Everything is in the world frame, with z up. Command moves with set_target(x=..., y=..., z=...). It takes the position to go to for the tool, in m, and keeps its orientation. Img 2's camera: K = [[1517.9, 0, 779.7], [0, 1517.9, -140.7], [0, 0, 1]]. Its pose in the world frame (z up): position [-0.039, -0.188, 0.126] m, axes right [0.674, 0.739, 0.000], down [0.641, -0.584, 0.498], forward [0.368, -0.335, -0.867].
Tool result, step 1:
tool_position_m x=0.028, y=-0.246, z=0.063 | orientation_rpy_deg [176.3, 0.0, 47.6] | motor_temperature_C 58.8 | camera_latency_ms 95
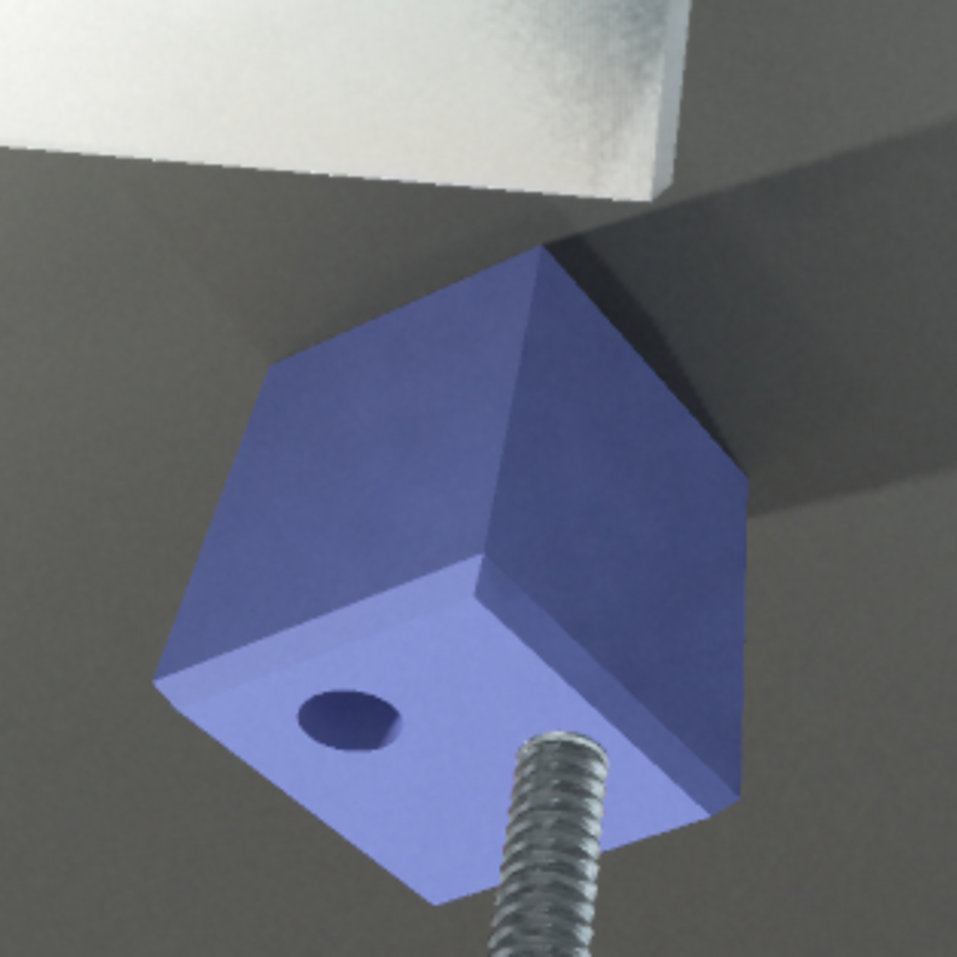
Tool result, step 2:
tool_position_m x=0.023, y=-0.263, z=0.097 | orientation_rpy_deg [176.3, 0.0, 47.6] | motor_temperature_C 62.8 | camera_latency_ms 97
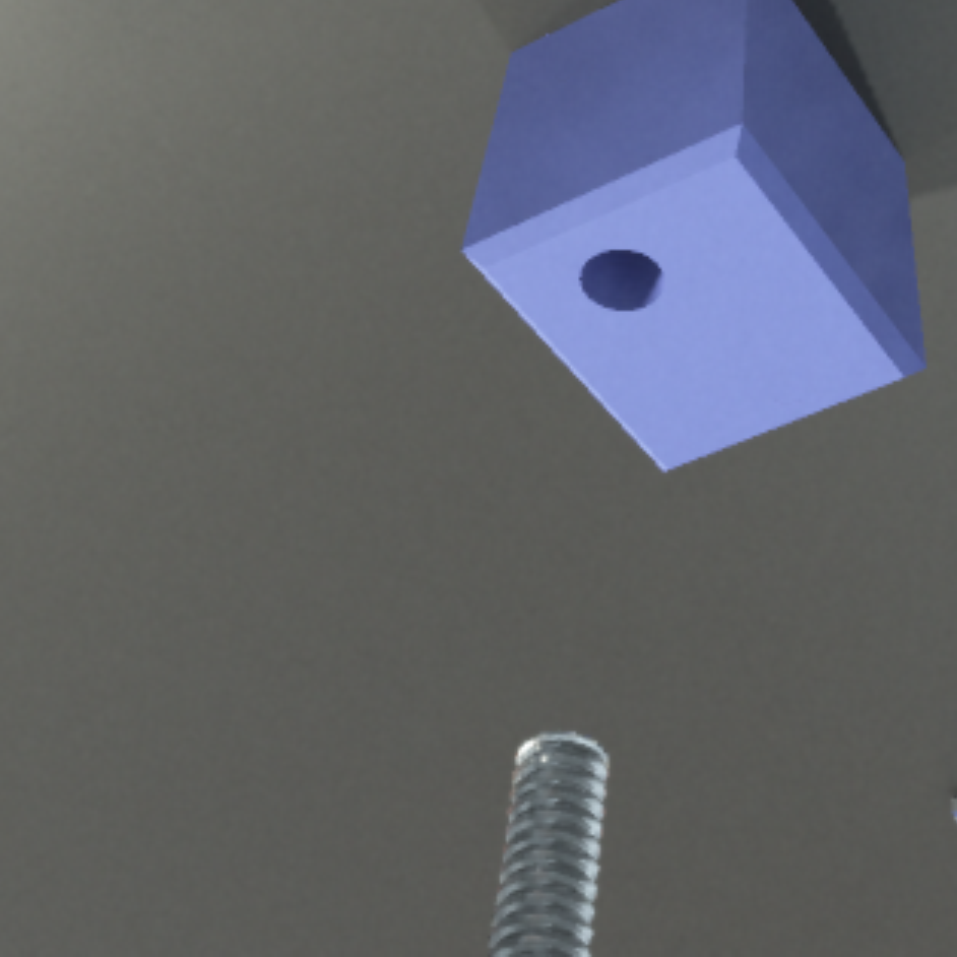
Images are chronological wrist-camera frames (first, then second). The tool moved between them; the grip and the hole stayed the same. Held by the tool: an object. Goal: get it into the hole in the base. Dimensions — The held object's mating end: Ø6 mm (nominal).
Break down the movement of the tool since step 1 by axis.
x=-0.005, y=-0.017, z=0.034
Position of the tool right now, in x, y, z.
x=0.023, y=-0.263, z=0.097
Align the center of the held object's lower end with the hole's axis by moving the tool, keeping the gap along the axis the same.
set_target(x=0.023, y=-0.263, z=0.097)
